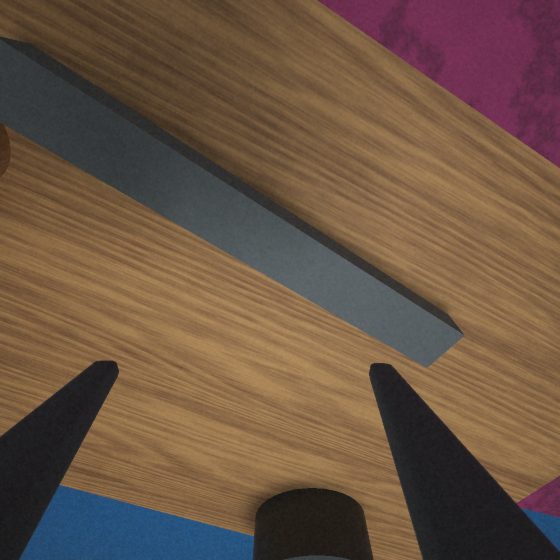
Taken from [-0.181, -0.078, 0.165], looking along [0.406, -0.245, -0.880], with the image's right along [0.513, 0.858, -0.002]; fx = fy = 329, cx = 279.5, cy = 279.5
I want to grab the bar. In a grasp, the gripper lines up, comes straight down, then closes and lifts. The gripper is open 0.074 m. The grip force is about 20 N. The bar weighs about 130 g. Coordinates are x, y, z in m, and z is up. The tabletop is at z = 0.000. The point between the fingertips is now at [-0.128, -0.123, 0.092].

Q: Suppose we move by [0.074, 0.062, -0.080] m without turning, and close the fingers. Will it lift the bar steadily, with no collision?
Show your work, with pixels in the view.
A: Open fingertips: [359, 307] and [492, 309]
Their height above the table: 0.011 m
Way in: a finger hits the bar at [353, 320].
Answer: No
